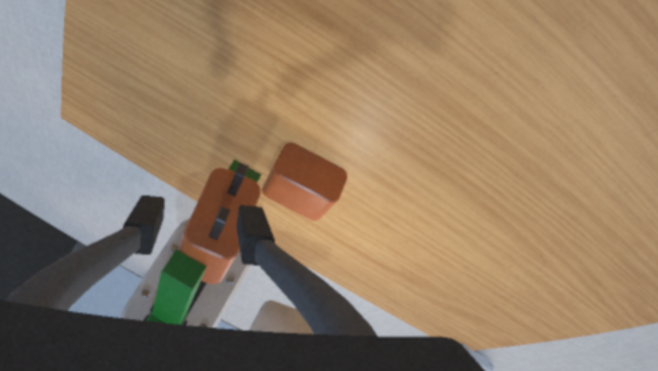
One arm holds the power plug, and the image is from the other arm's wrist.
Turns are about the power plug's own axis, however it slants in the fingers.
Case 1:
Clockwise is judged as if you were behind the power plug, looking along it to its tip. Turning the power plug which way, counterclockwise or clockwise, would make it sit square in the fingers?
counterclockwise
